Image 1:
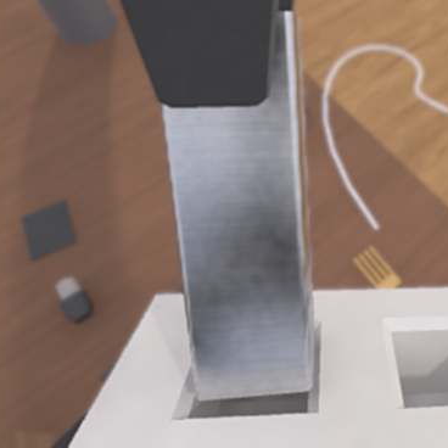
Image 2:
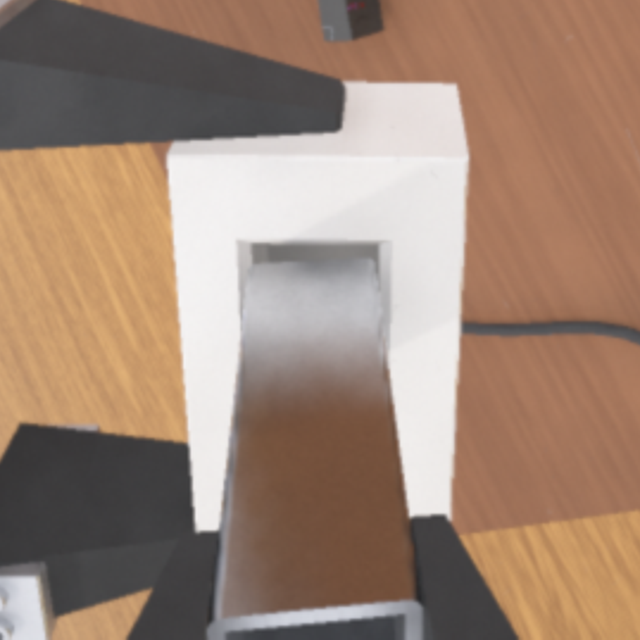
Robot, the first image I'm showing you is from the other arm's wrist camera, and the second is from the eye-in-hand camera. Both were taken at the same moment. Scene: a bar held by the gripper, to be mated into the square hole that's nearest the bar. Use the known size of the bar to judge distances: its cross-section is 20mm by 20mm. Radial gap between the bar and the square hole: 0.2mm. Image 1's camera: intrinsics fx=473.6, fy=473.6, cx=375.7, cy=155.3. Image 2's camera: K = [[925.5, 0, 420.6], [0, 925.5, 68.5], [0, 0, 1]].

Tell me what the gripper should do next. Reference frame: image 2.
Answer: Swing the bar's tail end 5° left and 3° farther from the camera, pivoting on its tip. Shift the bar 1 mm closer to the camera. Then slide it straight in.
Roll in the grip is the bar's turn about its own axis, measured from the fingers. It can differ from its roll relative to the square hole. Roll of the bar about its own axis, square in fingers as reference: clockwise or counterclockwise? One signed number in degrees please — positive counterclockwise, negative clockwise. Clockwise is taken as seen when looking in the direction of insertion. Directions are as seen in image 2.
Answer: 1
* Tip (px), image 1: (261,358)
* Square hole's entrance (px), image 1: (256,363)
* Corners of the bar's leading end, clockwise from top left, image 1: (218,330), (314,323), (313,390), (193,401)
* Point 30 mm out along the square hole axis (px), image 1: (248,222)
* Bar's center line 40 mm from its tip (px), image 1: (245,154)
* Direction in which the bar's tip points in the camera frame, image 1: [0.01, 0.97, 0.24]
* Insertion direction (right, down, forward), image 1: [-0.04, 0.95, 0.32]
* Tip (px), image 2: (313,315)
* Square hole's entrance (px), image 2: (315,305)
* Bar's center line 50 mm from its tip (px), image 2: (317,576)
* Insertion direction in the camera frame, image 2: [-0.03, -0.35, 0.93]
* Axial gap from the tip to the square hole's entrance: 1 mm
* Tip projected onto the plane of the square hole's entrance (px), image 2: (314,310)
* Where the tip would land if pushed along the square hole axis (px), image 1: (261,363)
